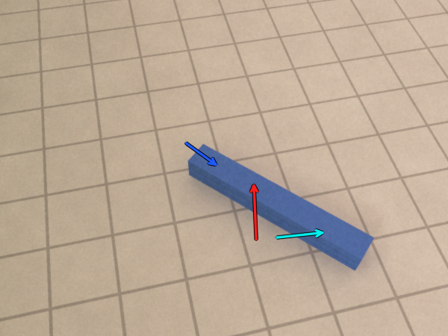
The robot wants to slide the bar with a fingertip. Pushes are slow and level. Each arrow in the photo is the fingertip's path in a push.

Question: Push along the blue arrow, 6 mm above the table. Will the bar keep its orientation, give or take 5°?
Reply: Yes.
